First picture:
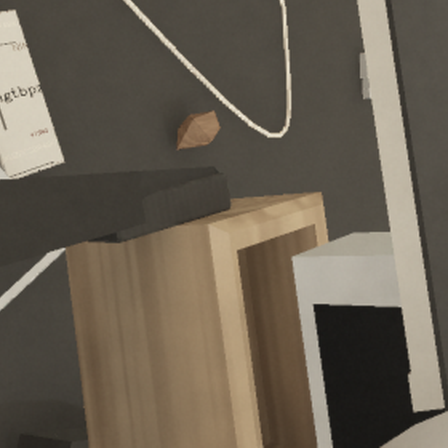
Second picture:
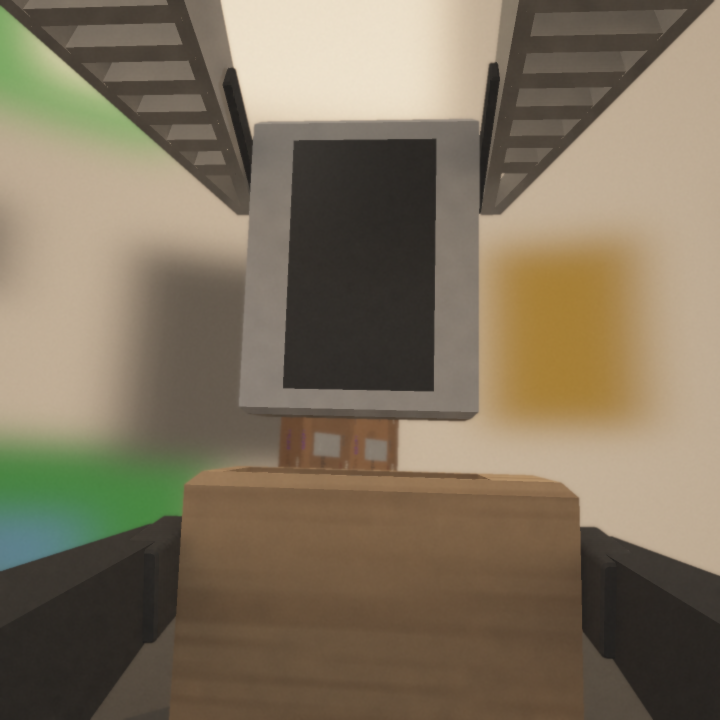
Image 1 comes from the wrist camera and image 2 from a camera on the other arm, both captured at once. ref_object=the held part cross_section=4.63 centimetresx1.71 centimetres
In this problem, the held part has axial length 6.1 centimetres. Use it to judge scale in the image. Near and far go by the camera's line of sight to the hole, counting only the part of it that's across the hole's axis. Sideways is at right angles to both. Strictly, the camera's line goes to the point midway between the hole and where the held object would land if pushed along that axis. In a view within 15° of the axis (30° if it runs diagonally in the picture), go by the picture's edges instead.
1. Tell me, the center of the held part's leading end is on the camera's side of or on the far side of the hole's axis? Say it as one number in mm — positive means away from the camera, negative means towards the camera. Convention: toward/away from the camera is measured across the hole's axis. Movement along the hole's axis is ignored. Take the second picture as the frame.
0.0
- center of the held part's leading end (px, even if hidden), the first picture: (336, 363)
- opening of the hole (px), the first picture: (295, 359)
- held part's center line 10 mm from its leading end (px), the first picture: (375, 367)
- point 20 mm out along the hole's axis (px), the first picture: (371, 366)
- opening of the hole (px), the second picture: (358, 472)
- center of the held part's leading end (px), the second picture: (360, 417)
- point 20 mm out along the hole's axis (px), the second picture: (361, 375)
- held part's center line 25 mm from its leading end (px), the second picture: (363, 299)
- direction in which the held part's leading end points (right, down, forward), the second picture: [-0.03, 0.99, -0.13]
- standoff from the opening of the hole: 11.1 mm
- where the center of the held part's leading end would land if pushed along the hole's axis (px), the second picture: (358, 472)
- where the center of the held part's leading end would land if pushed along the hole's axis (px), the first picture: (295, 359)
